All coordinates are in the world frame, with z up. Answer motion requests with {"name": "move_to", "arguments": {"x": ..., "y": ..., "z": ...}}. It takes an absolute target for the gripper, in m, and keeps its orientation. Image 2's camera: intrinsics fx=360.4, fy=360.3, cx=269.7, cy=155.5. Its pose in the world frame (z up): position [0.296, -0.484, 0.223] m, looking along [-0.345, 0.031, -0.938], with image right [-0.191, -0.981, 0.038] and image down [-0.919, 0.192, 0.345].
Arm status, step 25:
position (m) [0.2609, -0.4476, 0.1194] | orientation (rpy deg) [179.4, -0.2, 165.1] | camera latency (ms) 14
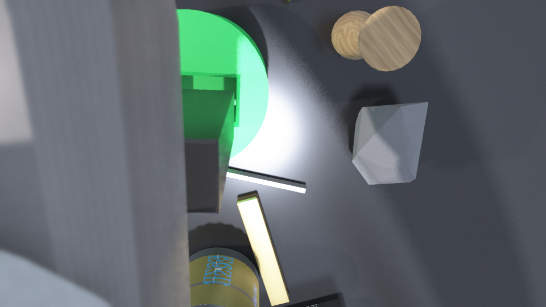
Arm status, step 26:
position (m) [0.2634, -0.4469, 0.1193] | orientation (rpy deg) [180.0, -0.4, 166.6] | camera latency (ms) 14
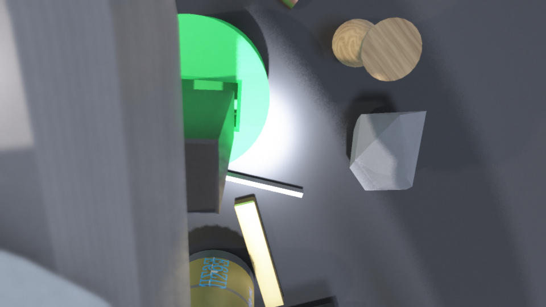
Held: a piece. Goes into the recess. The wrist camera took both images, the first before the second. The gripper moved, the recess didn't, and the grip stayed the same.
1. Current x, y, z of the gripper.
[0.2634, -0.4469, 0.1193]

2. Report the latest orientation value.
[180.0, -0.4, 166.6]

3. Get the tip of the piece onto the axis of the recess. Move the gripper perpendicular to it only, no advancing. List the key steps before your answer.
Now at [0.2634, -0.4469, 0.1193]
Move by [0.0012, -0.0003, 0.0000]
x: 0.2634 + 0.0012 = 0.2646
y: -0.4469 - 0.0003 = -0.4472
z: 0.1193 + 0.0000 = 0.1193
So: {"name": "move_to", "arguments": {"x": 0.2646, "y": -0.4472, "z": 0.1193}}
